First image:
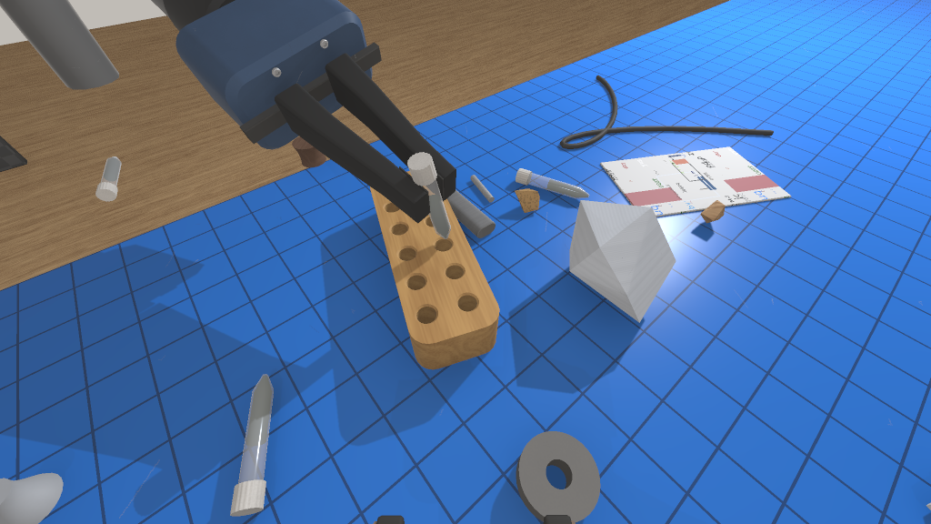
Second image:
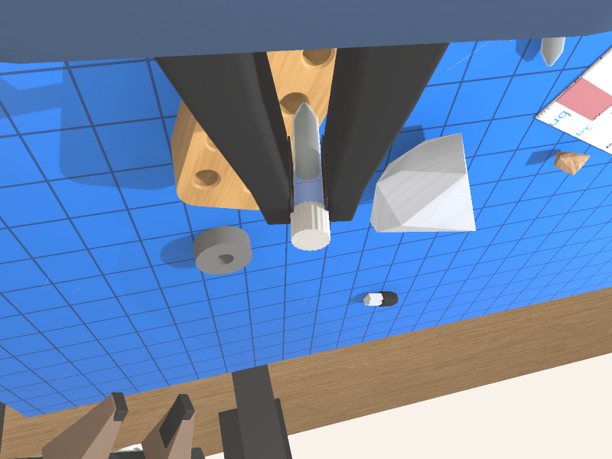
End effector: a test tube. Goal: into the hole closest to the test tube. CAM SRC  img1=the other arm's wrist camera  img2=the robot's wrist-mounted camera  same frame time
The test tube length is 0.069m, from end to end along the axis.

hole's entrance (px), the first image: (443, 244)
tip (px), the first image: (446, 237)
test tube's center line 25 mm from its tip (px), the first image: (438, 214)
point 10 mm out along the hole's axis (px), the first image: (442, 233)
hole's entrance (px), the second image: (293, 105)
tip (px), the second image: (304, 104)
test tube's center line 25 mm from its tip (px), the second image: (306, 147)
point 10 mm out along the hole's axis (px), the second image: (299, 121)
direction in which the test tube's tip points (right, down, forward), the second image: [-0.04, -0.82, 0.57]
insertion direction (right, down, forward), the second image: [-0.25, -0.80, 0.55]
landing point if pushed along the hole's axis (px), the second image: (302, 101)
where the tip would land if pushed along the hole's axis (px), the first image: (446, 239)
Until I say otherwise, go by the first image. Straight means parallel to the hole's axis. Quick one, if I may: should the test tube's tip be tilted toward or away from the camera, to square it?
Toward
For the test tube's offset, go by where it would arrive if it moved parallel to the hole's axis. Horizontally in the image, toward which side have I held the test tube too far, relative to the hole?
The right.
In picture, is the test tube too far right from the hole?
Yes
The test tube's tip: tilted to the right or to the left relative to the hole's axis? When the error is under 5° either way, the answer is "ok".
right
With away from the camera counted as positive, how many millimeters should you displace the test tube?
-3.8 mm
